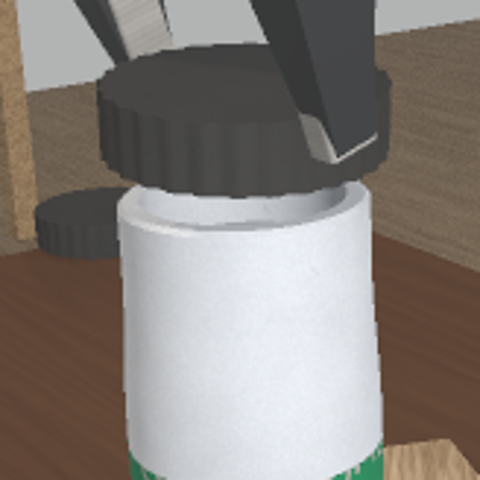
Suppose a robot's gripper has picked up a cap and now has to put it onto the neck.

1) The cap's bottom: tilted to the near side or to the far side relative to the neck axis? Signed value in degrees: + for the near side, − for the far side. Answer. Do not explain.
-4
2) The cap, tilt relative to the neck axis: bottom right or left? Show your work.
Bottom at (245, 148)
10 mm back along its center line: (244, 100)
If it were straight, that would be at (242, 100)
The difference has a component of 1.5 px right
At about 4.98 px/mm, that's 1.5 / 4.98 = 0.3 mm
Its rear end leans asin(0.3 / 10) = 2° that way, so its bottom points left
=> left
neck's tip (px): (243, 194)
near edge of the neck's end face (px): (245, 231)
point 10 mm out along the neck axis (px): (241, 147)
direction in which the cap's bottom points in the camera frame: [0.00, 0.89, 0.45]
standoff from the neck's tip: 9.9 mm
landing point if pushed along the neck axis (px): (247, 195)
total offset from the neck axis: 1.2 mm
